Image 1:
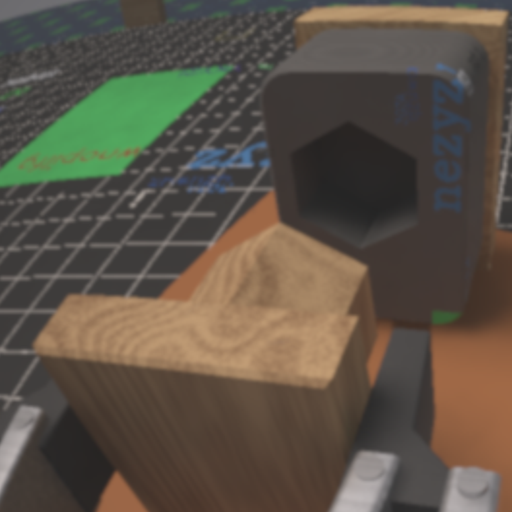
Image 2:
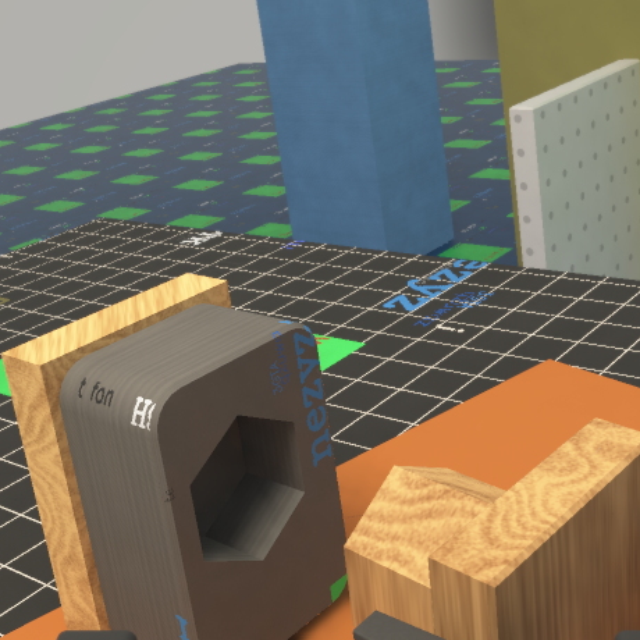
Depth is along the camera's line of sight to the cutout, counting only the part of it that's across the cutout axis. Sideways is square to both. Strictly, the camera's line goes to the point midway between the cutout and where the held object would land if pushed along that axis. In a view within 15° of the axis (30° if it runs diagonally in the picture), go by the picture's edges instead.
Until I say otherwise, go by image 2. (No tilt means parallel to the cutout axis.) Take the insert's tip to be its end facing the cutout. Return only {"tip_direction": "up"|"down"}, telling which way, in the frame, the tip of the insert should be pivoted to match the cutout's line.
{"tip_direction": "down"}

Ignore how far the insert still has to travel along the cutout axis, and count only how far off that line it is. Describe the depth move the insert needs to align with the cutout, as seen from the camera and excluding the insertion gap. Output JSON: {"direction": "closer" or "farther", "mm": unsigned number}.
{"direction": "closer", "mm": 1.4}
